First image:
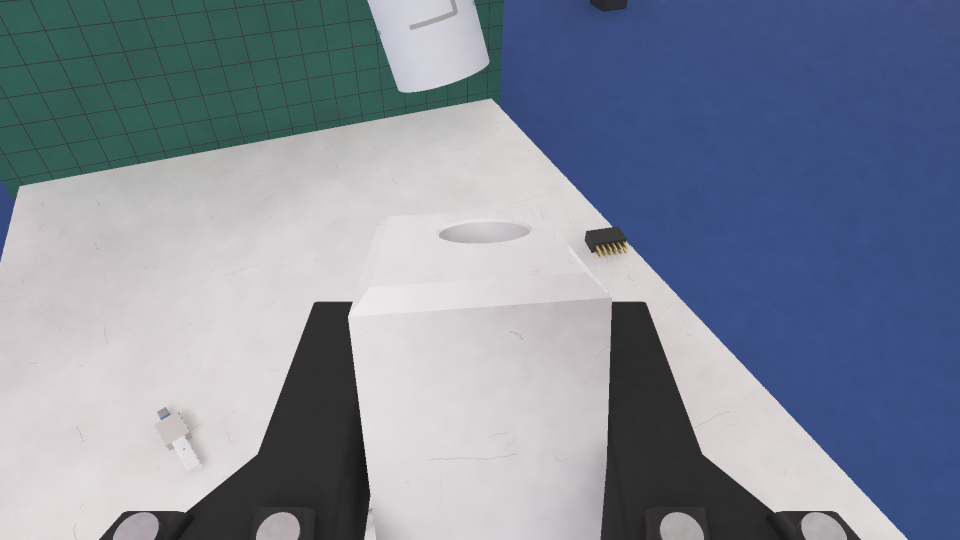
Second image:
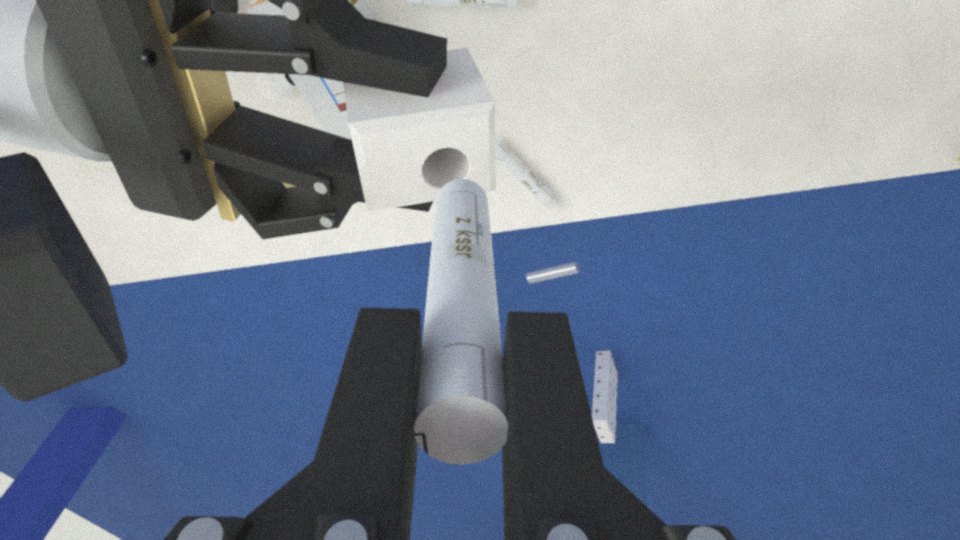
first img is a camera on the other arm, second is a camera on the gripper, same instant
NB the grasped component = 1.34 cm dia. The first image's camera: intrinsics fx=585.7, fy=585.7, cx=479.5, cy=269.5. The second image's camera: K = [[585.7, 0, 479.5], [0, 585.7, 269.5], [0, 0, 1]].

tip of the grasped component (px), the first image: (443, 74)
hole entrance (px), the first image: (483, 230)
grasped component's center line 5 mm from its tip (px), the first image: (432, 37)
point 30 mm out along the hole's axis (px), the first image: (474, 16)
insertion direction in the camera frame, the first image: [0.04, 0.95, 0.32]
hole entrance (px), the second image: (446, 169)
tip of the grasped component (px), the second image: (462, 203)
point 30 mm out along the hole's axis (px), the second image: (468, 235)
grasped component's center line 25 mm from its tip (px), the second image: (461, 250)
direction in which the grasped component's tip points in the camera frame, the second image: [-0.03, -0.51, 0.86]
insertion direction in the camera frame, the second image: [-0.23, -0.68, 0.70]
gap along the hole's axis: 22.8 mm
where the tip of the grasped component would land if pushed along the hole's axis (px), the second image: (445, 155)
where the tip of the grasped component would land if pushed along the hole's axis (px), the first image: (452, 231)

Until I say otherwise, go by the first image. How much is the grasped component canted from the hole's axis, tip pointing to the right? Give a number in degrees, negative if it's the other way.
13

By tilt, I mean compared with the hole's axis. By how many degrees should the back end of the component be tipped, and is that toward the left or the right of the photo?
13°, toward the right.

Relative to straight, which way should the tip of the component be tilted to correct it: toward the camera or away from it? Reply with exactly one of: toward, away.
toward

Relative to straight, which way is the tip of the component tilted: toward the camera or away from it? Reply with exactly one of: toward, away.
away
